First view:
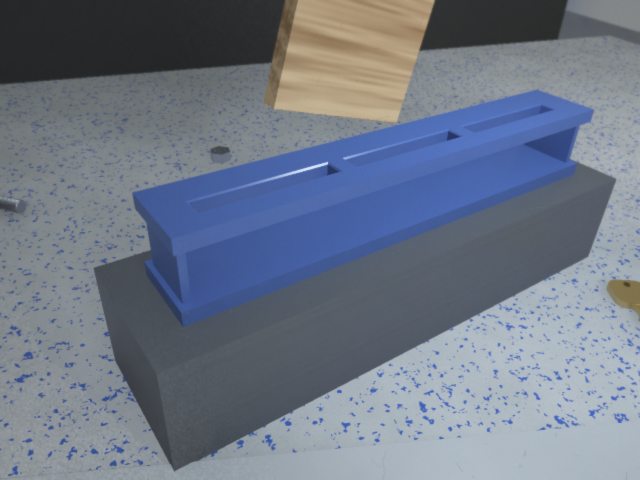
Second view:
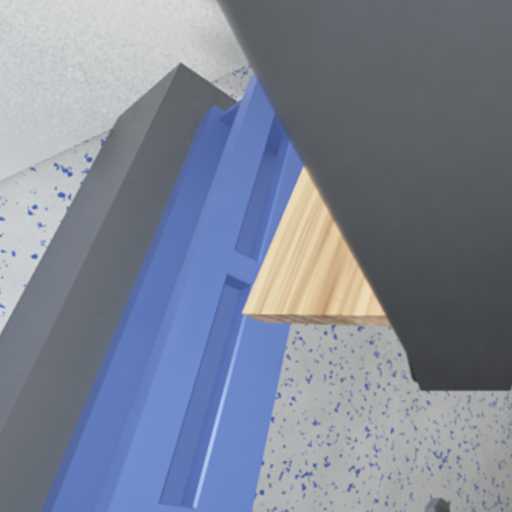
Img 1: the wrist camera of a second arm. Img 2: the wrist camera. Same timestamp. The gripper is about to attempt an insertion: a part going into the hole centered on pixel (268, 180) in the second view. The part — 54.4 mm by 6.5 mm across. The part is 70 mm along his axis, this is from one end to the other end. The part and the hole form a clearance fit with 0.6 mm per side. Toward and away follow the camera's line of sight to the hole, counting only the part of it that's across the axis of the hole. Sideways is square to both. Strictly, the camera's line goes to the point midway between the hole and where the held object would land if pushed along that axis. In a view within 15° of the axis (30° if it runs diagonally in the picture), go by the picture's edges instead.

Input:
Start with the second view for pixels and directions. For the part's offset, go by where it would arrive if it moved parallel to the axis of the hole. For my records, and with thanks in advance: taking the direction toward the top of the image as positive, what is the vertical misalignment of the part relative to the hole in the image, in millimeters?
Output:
-13.7 mm

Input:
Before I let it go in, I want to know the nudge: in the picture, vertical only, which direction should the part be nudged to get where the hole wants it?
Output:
Up

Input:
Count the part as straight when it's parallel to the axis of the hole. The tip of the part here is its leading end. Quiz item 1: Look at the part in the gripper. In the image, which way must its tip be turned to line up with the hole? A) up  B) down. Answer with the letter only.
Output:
B

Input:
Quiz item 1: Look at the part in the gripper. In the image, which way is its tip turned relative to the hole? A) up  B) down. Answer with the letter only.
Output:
A

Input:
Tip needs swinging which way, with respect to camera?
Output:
Toward the camera.

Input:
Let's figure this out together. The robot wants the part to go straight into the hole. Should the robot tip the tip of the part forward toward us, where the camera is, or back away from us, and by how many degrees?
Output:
Forward toward us, 13 degrees.

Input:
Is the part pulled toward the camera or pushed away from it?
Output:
pulled

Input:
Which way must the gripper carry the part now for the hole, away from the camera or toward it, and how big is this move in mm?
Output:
Away from the camera, 21.9 mm.

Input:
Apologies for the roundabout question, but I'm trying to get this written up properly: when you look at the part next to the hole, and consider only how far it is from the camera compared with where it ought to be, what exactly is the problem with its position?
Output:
It's too close to the camera
